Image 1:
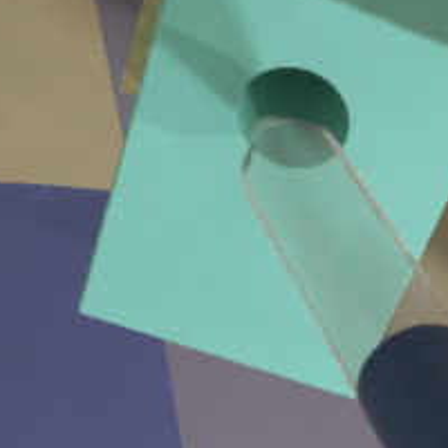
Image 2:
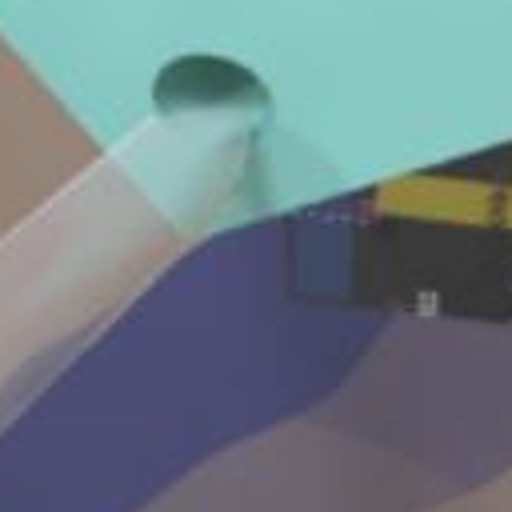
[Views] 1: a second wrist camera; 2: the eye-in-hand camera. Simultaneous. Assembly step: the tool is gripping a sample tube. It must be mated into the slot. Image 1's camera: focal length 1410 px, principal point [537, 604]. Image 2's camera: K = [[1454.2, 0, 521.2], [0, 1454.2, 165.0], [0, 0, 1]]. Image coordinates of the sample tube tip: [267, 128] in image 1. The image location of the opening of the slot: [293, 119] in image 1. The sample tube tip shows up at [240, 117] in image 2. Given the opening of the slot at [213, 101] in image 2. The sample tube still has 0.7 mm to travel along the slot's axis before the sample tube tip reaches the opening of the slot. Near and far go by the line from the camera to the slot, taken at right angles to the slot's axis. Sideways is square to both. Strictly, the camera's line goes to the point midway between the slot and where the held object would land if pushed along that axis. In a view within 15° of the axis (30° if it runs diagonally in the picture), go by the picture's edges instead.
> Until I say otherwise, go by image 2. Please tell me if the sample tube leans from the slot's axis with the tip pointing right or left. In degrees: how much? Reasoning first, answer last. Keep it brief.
Tip at [240, 117]
30 mm back along its center line: [79, 261]
If it were straight, that would be at [177, 319]
The difference has a component of 111.4 px left
At about 10.57 px/mm, that's 111.4 / 10.57 = 10.5 mm
Its back end leans asin(10.5 / 30) = 20° that way, so its tip points right
=> right, 20 deg

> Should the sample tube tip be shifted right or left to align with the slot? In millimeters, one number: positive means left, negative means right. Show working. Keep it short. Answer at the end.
Tip at [240, 117], slot at [213, 101]
Gap along the axis ≈ 0.7 mm
Pushed straight in, it lands at [241, 112]
Its miss has a component of 30.4 px right
Scale that way ≈ 9.05 px/mm
Offset = 30.4 / 9.05 = 3.4 mm
=> 3.4

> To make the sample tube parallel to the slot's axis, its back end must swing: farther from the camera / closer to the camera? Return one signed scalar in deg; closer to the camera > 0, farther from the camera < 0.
-4
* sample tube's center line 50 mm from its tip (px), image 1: [401, 351]
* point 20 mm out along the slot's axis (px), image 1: [281, 212]
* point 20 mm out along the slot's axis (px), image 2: [170, 229]
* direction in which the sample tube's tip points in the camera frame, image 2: [0.36, -0.49, 0.79]
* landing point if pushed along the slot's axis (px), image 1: [268, 125]

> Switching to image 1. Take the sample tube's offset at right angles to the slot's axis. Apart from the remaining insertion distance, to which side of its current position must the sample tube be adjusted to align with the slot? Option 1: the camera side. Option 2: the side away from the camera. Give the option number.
1

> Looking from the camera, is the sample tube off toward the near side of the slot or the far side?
Far side
